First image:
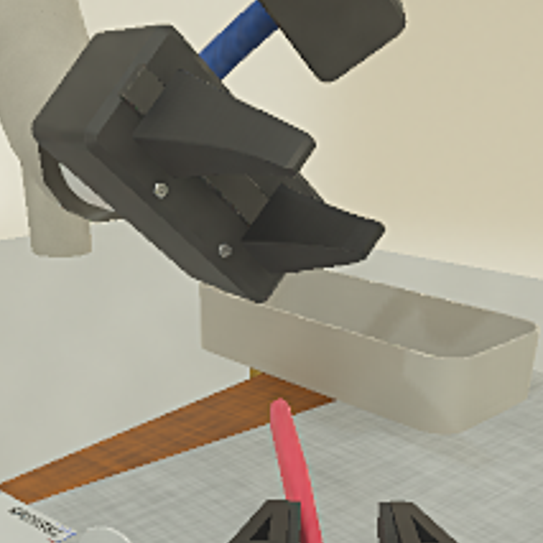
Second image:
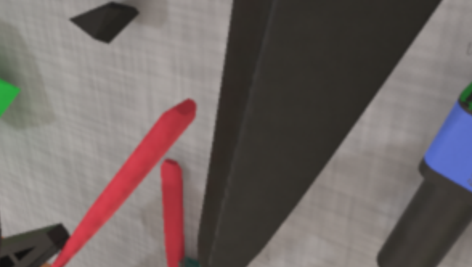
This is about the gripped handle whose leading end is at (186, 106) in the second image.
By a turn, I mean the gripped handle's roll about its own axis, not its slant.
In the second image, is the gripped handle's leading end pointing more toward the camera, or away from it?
toward
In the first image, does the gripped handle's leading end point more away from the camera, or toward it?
away
